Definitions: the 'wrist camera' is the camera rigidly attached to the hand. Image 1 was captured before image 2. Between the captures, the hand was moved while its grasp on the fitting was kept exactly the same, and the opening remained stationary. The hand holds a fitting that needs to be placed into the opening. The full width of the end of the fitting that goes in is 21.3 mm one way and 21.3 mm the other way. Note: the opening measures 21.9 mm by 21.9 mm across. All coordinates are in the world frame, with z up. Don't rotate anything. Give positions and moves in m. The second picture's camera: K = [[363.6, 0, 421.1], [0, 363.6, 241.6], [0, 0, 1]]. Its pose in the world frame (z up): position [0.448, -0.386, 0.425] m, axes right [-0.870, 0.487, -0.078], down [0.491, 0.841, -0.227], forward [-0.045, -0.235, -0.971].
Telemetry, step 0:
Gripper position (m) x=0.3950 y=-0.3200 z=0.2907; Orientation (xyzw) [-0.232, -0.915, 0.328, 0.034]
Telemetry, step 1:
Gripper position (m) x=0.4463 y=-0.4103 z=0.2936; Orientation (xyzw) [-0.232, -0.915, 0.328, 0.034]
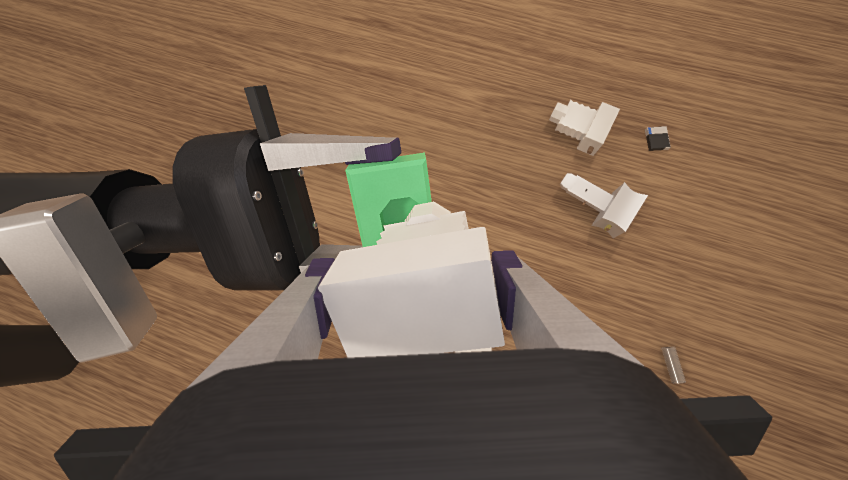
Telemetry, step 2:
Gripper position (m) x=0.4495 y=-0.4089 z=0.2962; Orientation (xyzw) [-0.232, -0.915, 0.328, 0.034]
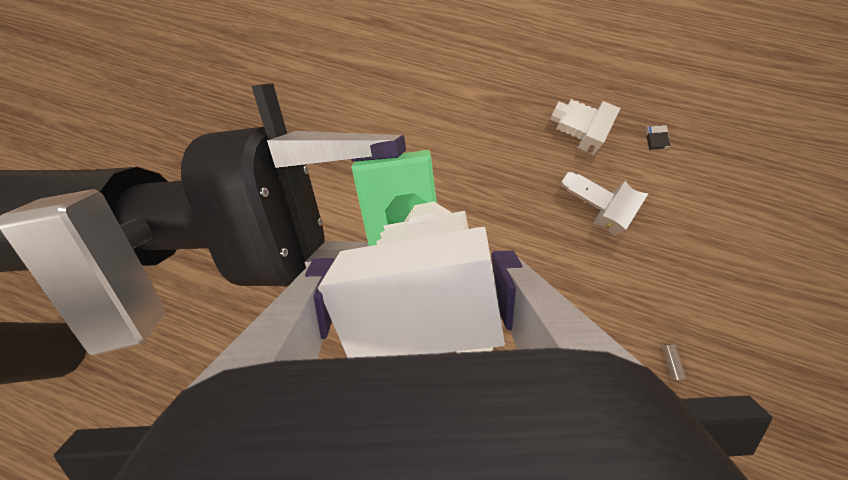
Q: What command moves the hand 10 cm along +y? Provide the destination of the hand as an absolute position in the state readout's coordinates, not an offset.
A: x=0.4495 y=-0.3089 z=0.2962
